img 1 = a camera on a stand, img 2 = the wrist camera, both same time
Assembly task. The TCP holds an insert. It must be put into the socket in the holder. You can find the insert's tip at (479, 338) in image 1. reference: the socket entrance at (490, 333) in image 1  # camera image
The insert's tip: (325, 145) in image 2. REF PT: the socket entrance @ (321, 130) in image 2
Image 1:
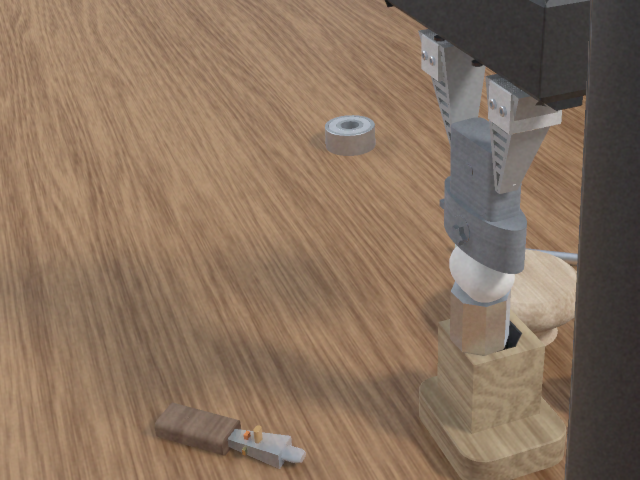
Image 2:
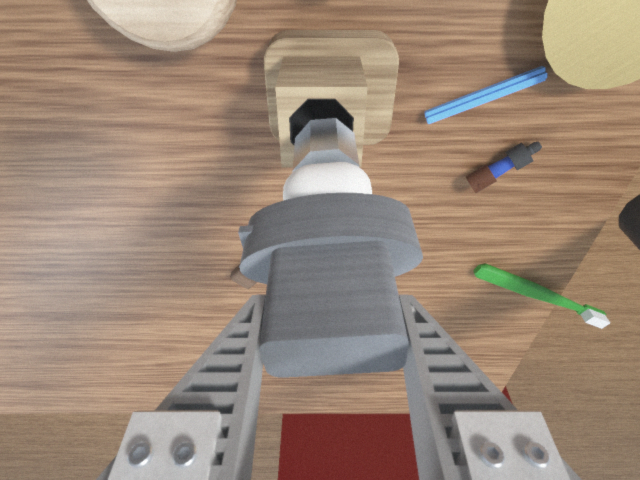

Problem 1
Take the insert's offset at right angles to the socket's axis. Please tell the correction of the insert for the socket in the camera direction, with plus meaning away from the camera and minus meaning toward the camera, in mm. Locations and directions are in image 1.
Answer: +5 mm
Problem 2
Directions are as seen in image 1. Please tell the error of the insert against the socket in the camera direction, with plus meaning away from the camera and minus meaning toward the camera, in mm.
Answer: -5 mm
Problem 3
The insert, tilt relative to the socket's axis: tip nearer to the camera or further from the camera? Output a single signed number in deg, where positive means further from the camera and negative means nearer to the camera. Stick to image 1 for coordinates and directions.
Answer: 0.9
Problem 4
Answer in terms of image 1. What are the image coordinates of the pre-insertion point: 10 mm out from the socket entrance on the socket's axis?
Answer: (491, 317)
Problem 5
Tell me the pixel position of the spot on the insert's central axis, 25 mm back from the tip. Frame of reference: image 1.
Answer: (480, 297)
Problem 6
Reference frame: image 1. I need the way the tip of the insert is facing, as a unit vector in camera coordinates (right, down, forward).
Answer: [0.06, 0.85, 0.52]
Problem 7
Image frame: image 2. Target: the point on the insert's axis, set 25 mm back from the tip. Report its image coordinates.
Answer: (326, 173)
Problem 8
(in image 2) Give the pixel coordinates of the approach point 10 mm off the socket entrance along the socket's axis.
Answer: (321, 140)
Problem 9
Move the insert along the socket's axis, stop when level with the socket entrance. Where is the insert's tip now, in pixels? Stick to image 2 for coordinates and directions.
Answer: (325, 144)
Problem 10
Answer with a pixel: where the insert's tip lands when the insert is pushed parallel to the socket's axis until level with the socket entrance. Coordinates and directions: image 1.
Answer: (479, 339)
